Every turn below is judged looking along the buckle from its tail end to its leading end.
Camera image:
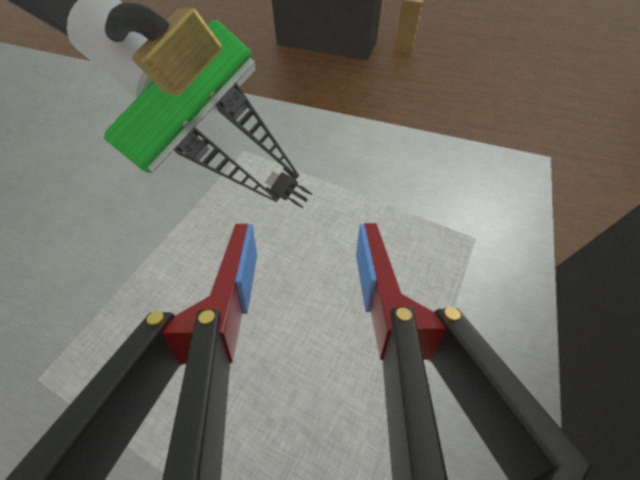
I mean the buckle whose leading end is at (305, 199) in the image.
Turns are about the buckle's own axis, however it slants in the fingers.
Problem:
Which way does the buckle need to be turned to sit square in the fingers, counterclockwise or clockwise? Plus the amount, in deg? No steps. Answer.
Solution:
9° counterclockwise
